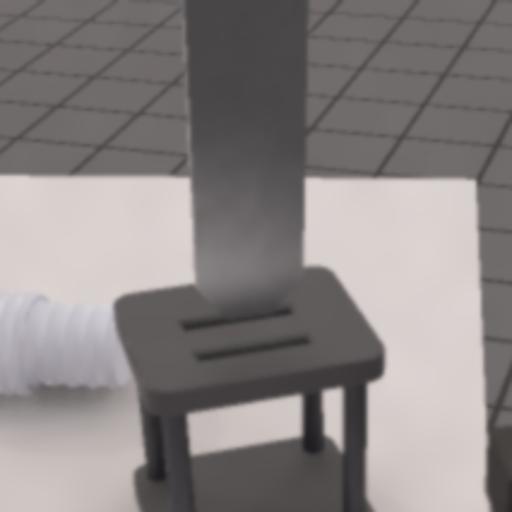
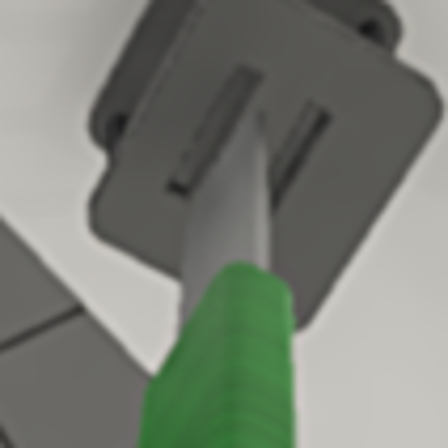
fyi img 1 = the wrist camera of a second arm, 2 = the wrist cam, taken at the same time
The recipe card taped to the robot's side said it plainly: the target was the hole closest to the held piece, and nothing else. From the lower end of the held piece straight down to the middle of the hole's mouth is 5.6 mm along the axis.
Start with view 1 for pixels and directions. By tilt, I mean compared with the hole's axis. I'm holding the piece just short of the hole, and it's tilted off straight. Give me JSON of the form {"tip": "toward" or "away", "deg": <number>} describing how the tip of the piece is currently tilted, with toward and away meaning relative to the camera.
{"tip": "away", "deg": 5}
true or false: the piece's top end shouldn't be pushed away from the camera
false
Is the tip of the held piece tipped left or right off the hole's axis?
left
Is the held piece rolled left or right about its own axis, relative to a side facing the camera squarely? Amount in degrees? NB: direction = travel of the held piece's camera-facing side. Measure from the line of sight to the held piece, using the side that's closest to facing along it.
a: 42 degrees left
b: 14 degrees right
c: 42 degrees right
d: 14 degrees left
b
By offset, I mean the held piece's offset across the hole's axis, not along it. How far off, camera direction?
2 mm too far from the camera.
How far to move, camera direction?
2 mm toward the camera.
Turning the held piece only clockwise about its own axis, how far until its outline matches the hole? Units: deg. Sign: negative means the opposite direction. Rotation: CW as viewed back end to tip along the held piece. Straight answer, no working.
0
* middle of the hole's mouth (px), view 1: [253, 346]
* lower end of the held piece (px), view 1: [250, 315]
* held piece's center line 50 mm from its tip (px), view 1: [246, 55]
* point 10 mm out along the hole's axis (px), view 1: [251, 299]
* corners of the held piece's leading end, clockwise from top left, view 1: [225, 318], [273, 311], [274, 313], [226, 320]
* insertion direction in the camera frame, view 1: [0.03, 0.78, 0.62]
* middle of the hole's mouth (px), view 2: [213, 134]
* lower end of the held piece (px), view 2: [226, 153]
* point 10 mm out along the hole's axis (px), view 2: [217, 156]
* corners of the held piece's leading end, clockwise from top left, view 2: [239, 125], [244, 128], [213, 180], [208, 177]
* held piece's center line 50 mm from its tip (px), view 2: [220, 277]
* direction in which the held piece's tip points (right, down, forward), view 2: [0.00, -0.51, 0.86]
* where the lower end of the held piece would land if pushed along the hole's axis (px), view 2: [224, 140]
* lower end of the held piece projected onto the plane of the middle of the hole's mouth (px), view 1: [251, 342]
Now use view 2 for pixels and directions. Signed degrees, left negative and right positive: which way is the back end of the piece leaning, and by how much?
-4°
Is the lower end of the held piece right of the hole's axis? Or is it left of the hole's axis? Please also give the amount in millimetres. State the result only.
right, 1 mm
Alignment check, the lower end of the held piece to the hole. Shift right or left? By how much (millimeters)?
left, 1 mm
